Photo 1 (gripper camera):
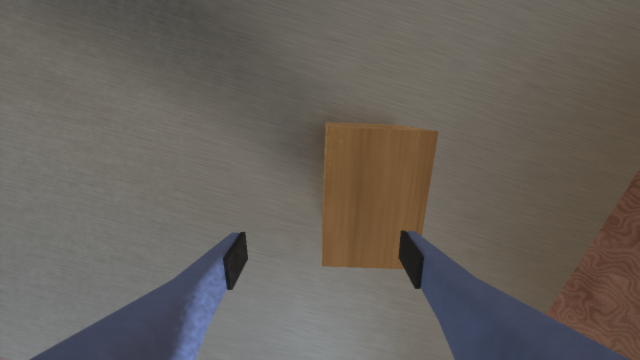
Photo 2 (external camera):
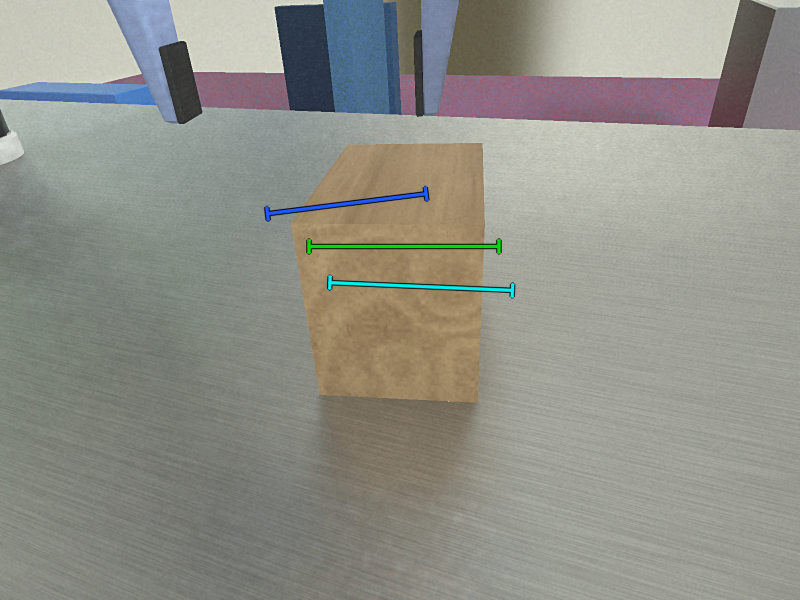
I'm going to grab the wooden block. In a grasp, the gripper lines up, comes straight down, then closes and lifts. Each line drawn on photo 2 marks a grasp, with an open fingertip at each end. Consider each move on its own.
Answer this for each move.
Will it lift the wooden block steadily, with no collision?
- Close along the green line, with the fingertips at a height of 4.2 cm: Yes.
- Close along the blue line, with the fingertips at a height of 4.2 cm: No.
